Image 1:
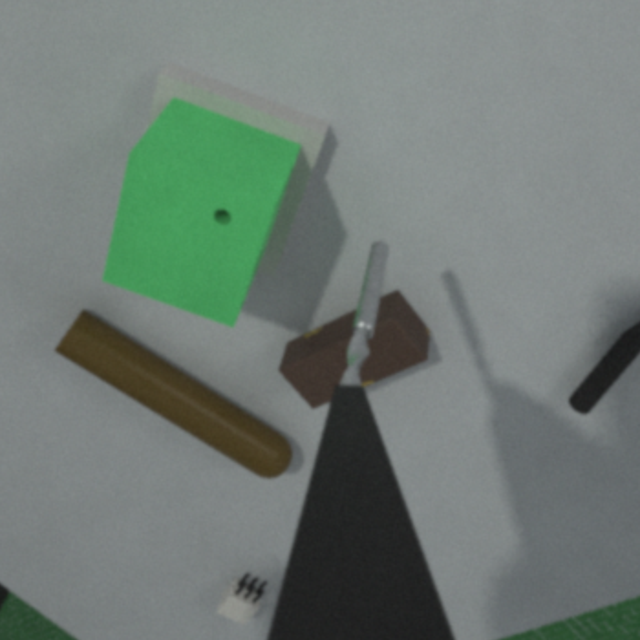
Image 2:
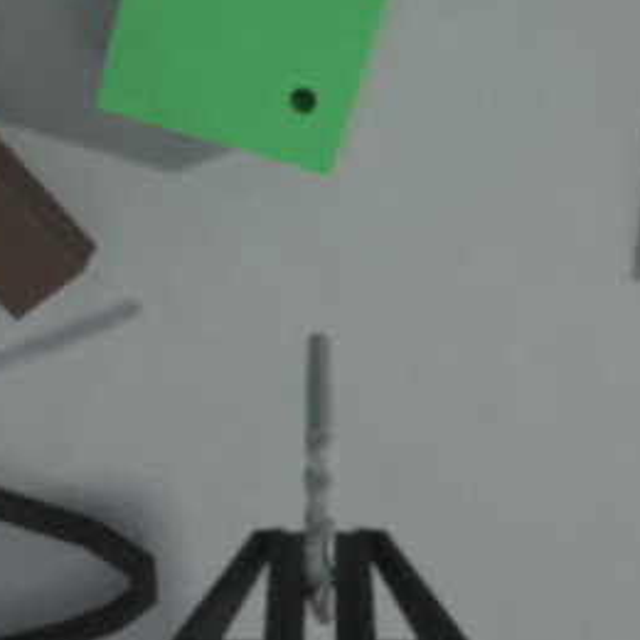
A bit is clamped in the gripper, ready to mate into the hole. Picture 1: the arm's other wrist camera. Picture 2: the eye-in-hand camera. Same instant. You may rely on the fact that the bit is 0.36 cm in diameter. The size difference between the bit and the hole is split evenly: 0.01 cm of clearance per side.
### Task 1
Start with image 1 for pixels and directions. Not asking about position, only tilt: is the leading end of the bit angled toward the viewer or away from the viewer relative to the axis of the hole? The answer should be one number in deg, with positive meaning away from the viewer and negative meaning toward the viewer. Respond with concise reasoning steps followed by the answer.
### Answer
If it were straight, the bit would be seen about 34° from end-on
It's seen about 32° from end-on
Its tail end leans 34 - 32 = 2° toward the viewer, so its leading end points away from the viewer
=> 2
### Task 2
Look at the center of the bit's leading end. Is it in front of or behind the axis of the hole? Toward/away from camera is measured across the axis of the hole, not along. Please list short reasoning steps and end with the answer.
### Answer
Image 1: leading end at [380, 247], hole at [222, 217]
Image 2: leading end at [318, 342], hole at [302, 100]
Let g be the gap along the axis, d the offset away from image 1's camera, and s the offset to the right in image 1
s ≈ 32.0 mm
In image 1 it looks -8.6 mm out along the axis: 0.58 g + 0.8 d - 0.13 s = -8.6
In image 2 it looks 7.2 mm across the axis (right is positive): -0.99 d - 0.14 s = 7.2
Solving: g = 8.6 mm, d = -11.8 mm
=> in front
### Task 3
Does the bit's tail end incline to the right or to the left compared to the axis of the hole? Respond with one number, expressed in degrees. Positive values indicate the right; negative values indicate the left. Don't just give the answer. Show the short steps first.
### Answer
Leading end at [380, 247]
30 mm back along its center line: [360, 343]
If it were straight, that would be at [360, 347]
The difference has a component of 1.4 px to the left
At about 6.04 px/mm, that's 1.4 / 6.04 = 0.2 mm
Its tail end leans asin(0.2 / 30) = 0° that way
=> 0
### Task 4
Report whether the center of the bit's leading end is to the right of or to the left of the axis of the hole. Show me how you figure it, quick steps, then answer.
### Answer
Leading end at [380, 247], hole at [222, 217]
Gap along the axis ≈ 8.7 mm
Pushed straight in, it lands at [385, 224]
Its miss has a component of 155.3 px to the right
Scale that way ≈ 4.86 px/mm
Offset = 155.3 / 4.86 = 32.0 mm
=> right
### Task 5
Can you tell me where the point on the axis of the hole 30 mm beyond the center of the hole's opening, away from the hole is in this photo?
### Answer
[178, 303]
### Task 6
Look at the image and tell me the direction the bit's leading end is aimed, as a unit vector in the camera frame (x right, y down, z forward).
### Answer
[0.14, -0.52, 0.84]
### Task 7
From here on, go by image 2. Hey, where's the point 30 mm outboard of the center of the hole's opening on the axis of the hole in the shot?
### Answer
[294, 163]
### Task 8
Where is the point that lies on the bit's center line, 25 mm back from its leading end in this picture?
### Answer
[319, 429]
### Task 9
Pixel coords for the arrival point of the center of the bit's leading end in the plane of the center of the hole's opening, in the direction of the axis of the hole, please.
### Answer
[319, 317]
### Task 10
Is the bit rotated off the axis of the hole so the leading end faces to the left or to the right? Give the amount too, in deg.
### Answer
1 degree left
